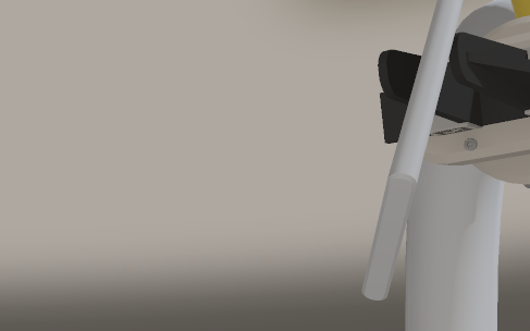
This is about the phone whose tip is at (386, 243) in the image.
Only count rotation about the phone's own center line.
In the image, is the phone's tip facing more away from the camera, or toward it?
toward
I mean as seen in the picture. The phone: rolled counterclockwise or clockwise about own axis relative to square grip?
clockwise
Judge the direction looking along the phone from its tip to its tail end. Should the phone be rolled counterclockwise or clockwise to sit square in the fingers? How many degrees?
counterclockwise, 29.4°
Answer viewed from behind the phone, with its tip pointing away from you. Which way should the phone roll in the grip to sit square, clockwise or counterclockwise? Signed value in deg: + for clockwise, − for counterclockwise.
29.4
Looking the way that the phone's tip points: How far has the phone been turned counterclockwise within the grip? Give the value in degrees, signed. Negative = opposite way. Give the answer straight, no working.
29.4
